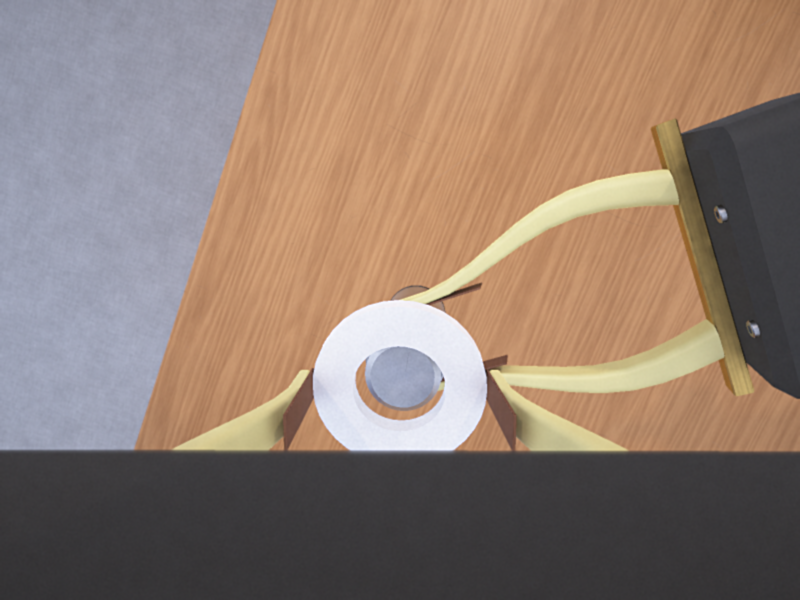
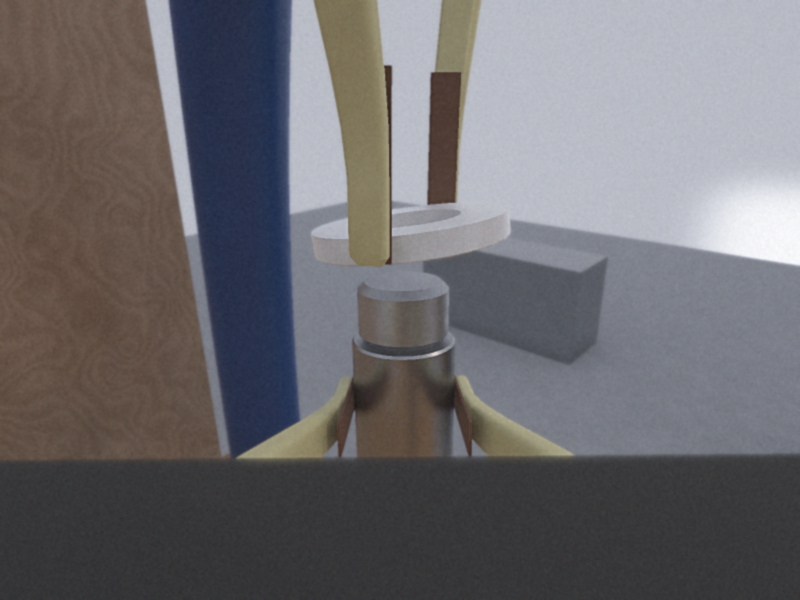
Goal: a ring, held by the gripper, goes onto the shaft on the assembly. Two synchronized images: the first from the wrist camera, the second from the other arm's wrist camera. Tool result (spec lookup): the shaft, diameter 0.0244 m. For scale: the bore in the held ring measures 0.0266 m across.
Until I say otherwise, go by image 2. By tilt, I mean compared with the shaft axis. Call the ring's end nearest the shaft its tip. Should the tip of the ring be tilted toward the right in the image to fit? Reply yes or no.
no
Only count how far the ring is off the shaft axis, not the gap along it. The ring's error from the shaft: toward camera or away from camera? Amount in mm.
Toward camera, 1.0 mm.
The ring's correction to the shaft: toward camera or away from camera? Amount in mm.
Away from camera, 1.0 mm.
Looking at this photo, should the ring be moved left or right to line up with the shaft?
It should be moved left.
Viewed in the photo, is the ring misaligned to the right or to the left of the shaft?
Right
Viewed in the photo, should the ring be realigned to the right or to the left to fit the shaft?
Left
